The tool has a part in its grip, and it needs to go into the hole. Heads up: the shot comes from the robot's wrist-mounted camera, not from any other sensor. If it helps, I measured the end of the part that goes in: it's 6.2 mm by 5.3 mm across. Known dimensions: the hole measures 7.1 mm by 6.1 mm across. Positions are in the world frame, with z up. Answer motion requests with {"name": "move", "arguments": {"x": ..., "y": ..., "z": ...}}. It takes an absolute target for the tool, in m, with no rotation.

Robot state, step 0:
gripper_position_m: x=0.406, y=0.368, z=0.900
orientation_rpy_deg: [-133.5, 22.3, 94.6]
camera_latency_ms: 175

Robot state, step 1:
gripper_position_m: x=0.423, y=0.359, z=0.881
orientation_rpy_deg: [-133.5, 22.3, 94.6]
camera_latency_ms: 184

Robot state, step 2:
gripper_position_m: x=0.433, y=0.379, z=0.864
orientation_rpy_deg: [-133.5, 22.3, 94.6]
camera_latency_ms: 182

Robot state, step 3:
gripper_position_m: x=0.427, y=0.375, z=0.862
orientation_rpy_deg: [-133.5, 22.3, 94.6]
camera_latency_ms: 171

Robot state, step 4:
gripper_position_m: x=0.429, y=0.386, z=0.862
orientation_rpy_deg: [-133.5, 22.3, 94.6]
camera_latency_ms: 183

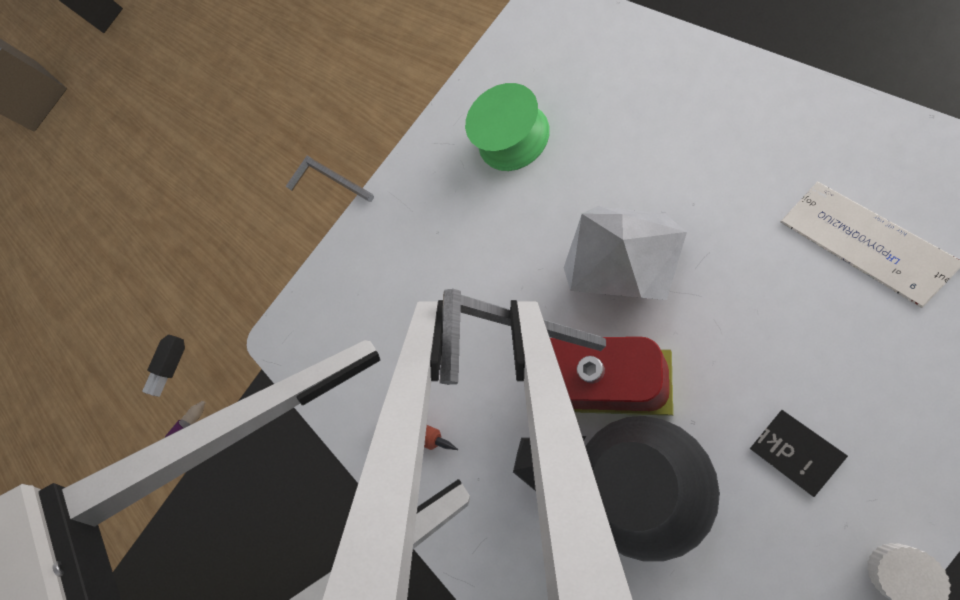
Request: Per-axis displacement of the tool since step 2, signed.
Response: x=-0.004, y=0.007, z=-0.002
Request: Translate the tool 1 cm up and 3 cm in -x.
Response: {"name": "move", "arguments": {"x": 0.399, "y": 0.386, "z": 0.872}}
